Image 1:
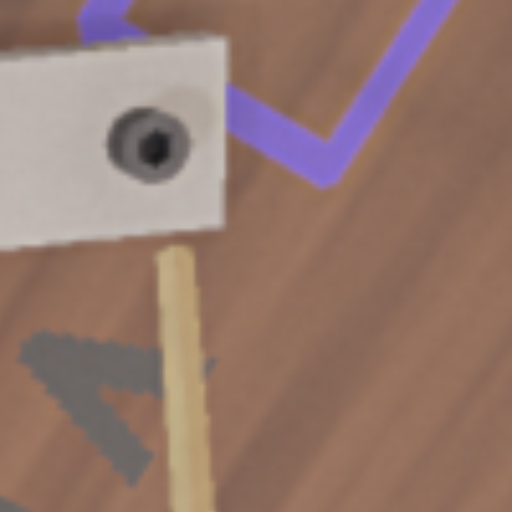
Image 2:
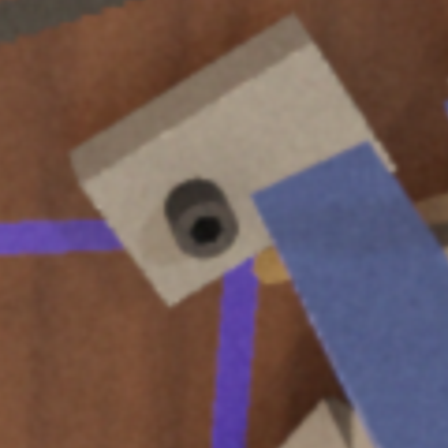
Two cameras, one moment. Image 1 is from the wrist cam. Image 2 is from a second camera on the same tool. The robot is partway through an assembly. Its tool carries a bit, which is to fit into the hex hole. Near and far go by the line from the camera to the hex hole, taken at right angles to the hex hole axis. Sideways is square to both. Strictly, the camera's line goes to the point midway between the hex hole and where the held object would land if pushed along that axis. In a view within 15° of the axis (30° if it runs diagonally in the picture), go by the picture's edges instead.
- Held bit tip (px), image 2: (269, 266)
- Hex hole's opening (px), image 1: (156, 148)
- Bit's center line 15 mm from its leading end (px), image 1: (184, 389)

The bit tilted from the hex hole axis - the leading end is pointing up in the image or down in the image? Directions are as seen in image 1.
Up

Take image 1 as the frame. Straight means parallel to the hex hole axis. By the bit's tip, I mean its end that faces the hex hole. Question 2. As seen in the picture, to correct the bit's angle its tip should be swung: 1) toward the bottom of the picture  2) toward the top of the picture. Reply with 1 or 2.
1
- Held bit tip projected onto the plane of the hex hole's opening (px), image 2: (217, 163)
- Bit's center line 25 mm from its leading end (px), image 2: (321, 252)
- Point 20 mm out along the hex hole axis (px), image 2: (259, 344)
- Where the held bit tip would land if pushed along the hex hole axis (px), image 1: (106, 217)
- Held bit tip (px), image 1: (175, 257)
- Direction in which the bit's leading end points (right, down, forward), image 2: [0.05, 0.22, 0.97]

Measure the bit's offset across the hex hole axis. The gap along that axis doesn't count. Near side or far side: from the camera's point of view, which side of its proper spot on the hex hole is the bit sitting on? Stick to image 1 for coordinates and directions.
Near side

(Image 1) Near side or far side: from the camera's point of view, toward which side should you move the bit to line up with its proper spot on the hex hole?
Far side

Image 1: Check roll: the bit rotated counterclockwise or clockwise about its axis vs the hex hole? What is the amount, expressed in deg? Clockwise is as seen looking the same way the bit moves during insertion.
Hard to tell from this view: probably between 5 degrees counterclockwise and 36 degrees counterclockwise. A closer look or another angle would help.
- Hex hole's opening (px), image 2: (206, 231)
